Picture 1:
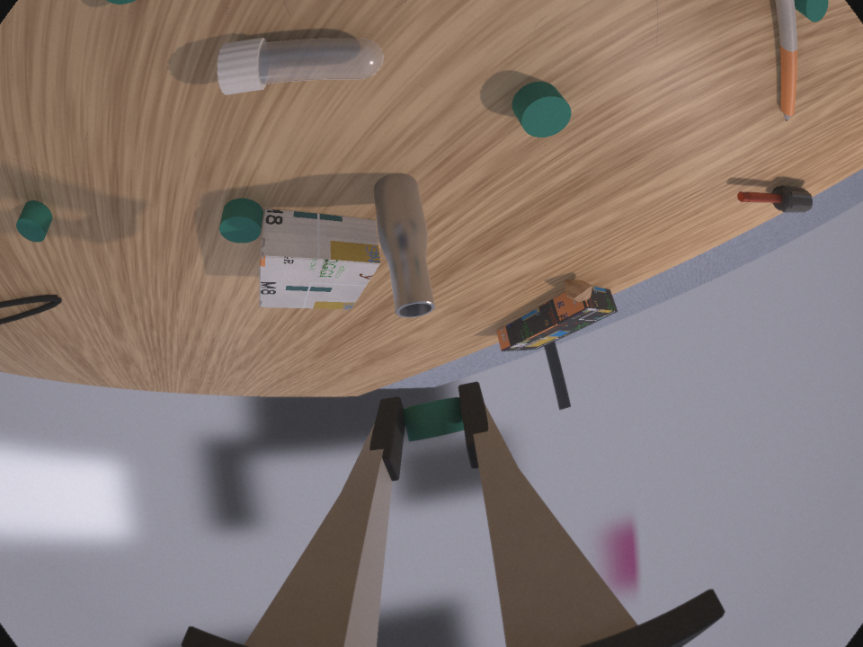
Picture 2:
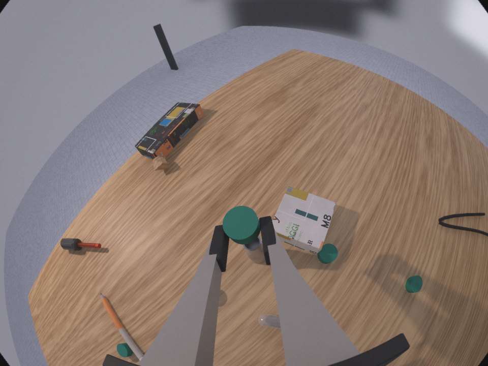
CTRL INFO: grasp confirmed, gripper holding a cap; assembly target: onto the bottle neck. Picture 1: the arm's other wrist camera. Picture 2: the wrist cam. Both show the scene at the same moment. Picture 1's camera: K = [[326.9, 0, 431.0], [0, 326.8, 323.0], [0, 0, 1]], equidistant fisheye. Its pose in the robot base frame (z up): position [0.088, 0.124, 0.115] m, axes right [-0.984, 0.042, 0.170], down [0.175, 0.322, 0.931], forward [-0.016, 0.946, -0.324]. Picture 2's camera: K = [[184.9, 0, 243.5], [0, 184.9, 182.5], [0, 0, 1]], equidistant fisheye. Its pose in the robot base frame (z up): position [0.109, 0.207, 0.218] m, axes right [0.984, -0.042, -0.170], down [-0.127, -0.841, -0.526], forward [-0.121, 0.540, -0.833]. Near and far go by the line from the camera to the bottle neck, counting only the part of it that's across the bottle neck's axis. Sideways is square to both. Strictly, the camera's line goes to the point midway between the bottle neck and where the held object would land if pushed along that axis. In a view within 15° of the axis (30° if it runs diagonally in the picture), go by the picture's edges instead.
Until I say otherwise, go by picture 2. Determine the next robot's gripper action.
It's lined up and straight, so push it straight on.
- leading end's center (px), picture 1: x=431, y=403
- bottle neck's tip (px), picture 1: x=415, y=310
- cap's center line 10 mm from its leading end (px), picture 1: x=436, y=430
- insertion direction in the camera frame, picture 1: [-0.17, -0.93, 0.32]
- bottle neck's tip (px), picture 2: x=251, y=241
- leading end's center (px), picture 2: x=244, y=228
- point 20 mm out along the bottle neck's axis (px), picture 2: x=248, y=235
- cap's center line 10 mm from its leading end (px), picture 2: x=240, y=223
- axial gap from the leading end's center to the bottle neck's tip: 37.7 mm
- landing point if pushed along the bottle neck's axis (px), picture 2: x=251, y=242
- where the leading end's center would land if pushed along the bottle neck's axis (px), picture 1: x=415, y=310
